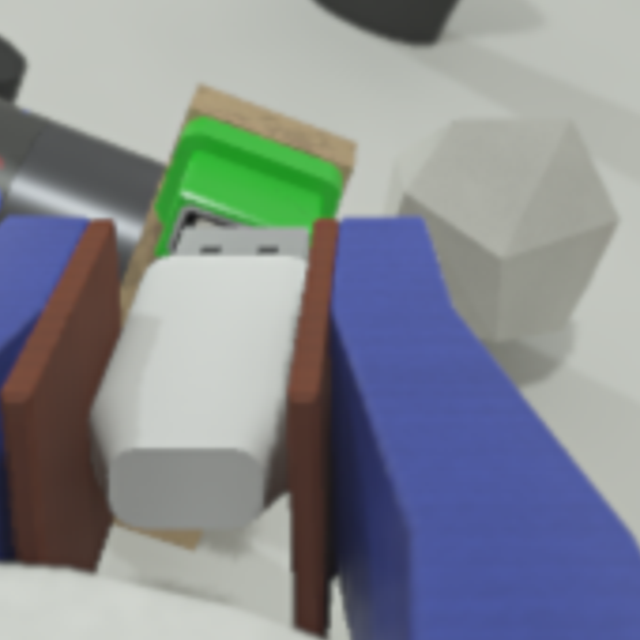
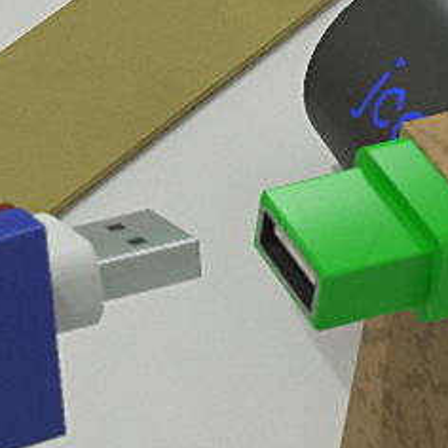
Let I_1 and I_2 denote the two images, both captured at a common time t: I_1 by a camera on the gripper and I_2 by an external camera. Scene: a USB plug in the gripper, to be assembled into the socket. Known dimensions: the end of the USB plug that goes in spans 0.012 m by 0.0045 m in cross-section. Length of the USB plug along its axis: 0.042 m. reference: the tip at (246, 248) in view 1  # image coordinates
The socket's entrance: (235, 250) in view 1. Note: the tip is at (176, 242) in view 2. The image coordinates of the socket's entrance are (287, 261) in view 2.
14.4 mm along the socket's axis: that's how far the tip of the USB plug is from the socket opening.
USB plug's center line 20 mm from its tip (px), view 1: (222, 343)
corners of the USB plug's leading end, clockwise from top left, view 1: (183, 226), (307, 226), (308, 269), (185, 269)
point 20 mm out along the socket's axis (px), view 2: (122, 302)
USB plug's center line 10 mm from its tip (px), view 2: (91, 263)
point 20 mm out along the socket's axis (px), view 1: (212, 335)
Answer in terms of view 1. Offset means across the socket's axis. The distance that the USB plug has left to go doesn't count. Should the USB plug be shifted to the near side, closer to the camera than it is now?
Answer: No
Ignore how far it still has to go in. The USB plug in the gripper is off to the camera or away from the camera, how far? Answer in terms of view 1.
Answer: To the camera, 7.1 mm.
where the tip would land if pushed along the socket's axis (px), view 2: (296, 212)
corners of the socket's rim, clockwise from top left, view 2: (264, 208), (317, 279), (311, 315), (259, 243)
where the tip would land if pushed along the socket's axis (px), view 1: (260, 193)
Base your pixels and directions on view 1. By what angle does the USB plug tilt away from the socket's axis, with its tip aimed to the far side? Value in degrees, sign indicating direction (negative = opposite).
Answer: 0
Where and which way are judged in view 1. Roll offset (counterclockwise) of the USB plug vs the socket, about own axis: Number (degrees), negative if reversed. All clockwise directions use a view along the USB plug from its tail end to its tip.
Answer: +22
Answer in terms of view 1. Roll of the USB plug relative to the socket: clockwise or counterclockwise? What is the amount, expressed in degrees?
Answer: counterclockwise, 22°
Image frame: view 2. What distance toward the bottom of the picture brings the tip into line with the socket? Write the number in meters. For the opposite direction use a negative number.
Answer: +0.0049
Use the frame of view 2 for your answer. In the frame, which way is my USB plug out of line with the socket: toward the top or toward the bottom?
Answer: top
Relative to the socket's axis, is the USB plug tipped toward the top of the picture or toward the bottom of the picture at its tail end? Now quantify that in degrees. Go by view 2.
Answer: 0°
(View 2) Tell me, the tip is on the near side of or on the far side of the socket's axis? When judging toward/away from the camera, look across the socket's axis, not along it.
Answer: near side
